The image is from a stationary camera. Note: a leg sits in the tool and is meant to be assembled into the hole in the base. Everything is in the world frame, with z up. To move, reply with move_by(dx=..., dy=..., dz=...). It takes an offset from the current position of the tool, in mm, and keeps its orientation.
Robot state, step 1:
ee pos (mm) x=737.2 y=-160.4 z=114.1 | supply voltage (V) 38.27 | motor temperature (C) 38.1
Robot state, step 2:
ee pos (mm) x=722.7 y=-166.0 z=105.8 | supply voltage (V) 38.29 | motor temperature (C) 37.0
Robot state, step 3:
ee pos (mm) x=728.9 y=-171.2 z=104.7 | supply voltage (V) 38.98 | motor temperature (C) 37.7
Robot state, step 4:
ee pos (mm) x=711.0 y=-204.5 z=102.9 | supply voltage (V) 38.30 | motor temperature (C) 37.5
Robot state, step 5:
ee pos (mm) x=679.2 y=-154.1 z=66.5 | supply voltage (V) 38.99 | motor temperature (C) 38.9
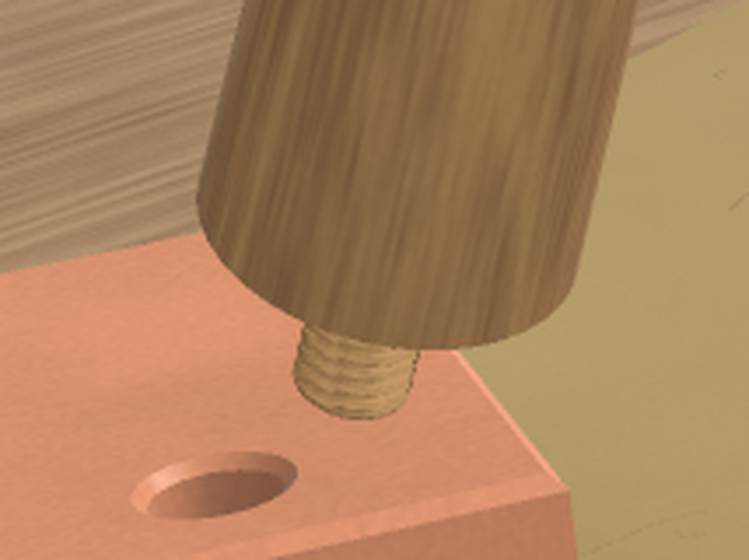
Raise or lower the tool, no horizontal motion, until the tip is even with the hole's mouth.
move_by(dx=0.0, dy=0.0, dz=-6.4)

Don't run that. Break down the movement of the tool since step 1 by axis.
x=-58.0 y=6.3 z=-47.6

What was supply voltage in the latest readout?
38.99 V
